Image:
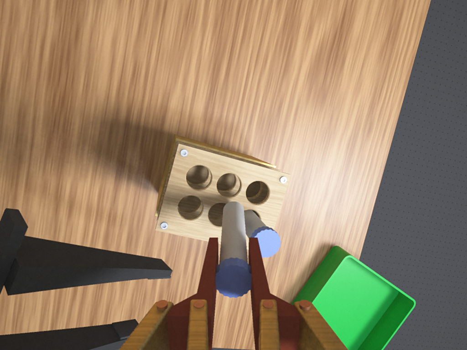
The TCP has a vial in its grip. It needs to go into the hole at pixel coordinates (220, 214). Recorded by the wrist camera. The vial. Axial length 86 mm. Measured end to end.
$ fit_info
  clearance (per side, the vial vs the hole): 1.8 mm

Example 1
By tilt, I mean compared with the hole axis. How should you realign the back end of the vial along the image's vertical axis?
Tilt it up

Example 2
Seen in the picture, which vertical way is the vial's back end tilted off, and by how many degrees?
Down, 9°

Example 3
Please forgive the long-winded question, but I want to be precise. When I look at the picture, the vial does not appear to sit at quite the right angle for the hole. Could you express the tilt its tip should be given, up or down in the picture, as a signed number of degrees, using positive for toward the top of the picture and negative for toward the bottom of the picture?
-9°

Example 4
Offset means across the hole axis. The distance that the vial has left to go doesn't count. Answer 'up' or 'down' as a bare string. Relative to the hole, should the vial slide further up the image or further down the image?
down

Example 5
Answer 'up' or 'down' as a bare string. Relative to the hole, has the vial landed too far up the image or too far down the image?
up

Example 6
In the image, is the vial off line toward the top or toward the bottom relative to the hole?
Toward the top

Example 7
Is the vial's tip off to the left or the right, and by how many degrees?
The right, 11°

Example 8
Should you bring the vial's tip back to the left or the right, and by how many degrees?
The left, 11°

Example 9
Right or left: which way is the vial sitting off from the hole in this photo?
right
